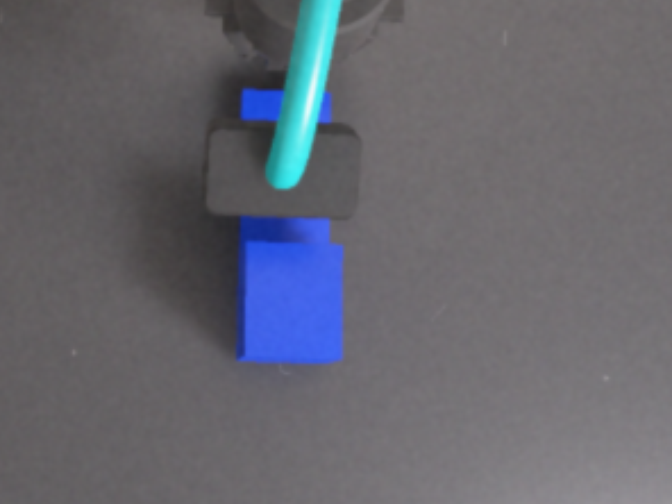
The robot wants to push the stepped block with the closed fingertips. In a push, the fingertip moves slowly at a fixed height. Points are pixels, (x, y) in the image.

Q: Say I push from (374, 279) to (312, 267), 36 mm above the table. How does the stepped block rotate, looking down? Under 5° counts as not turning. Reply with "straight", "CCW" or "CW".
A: straight
